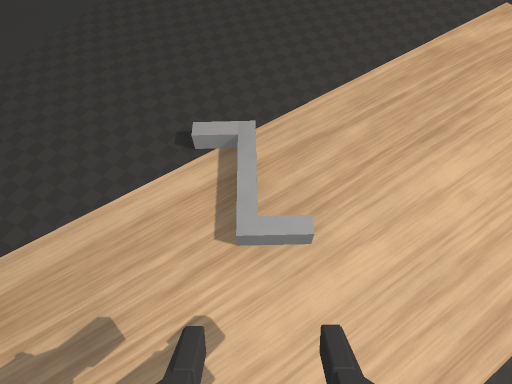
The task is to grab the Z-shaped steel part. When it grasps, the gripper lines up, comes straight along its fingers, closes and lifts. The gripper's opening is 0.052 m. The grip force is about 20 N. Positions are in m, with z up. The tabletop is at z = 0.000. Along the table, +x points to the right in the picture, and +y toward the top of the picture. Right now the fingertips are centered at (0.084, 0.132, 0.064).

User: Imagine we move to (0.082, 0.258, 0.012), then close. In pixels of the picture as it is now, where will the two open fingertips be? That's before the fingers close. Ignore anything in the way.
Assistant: (225, 176) and (291, 175)

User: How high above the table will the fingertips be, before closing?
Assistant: 0.012 m

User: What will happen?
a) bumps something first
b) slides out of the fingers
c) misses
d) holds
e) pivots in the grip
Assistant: d

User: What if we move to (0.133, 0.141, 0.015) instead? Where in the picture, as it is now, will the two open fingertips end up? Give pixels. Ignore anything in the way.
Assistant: (301, 334) and (389, 333)

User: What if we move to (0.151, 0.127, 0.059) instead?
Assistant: (352, 354) and (467, 353)
